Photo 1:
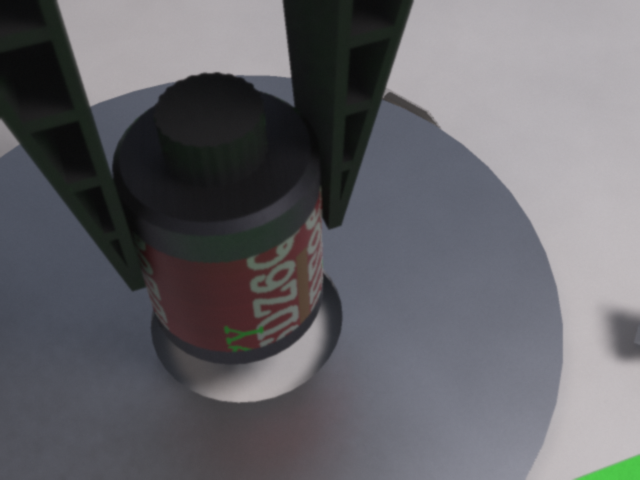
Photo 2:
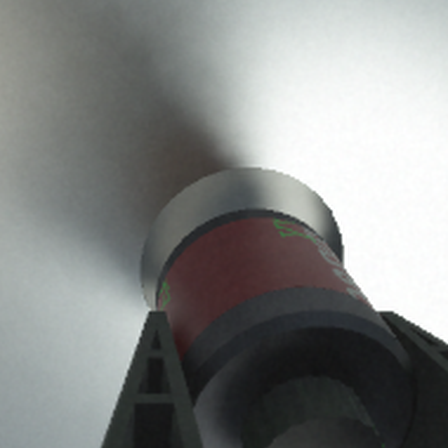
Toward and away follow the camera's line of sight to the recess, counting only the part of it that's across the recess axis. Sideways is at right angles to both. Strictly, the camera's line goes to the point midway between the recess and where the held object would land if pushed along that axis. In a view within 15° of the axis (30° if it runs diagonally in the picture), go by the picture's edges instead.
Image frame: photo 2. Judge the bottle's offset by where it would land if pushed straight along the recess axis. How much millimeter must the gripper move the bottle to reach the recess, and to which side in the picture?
2 mm to the right
